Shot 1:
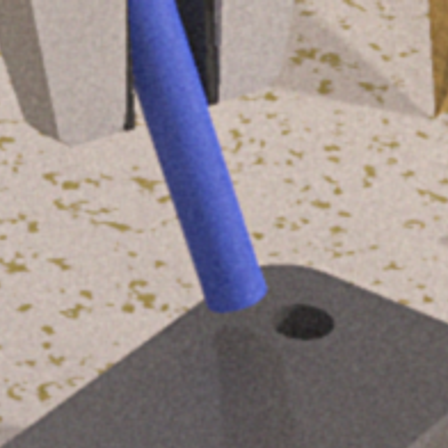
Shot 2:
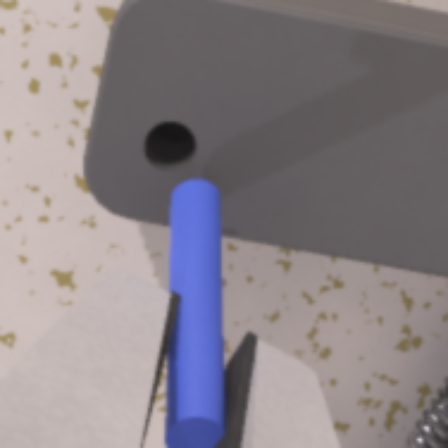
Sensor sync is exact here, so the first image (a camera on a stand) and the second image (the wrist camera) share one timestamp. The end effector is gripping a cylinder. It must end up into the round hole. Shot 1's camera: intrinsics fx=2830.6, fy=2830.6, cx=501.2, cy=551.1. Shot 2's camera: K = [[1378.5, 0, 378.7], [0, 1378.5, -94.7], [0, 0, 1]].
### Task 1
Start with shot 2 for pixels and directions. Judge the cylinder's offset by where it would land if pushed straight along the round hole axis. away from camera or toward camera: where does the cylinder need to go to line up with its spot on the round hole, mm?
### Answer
toward camera, 4.5 mm
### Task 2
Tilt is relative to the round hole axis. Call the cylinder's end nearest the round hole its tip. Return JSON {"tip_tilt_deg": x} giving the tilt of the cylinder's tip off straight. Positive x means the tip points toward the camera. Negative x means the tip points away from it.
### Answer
{"tip_tilt_deg": 21.0}
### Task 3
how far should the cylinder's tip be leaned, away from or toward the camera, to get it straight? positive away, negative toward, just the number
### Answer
+21.0°
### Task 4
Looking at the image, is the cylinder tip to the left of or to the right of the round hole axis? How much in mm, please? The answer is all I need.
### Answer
3.5 mm right
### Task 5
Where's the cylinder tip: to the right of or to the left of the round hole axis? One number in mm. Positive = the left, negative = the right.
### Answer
-3.5
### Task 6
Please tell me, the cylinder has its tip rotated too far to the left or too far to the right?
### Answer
Too far to the left.
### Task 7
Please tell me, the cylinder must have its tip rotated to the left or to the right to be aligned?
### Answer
To the right.
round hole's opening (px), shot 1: (301, 322)
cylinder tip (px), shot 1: (236, 296)
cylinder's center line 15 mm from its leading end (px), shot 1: (182, 134)
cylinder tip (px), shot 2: (195, 199)
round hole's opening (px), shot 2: (170, 146)
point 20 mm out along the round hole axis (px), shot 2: (158, 207)
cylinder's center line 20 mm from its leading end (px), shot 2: (195, 340)
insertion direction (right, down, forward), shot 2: [-0.10, -0.11, 0.99]
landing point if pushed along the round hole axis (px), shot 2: (196, 191)
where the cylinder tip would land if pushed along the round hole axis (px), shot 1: (234, 322)
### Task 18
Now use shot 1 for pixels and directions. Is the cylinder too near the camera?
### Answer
Yes
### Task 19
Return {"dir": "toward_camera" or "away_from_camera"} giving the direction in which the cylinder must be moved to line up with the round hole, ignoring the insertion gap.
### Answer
{"dir": "away_from_camera"}
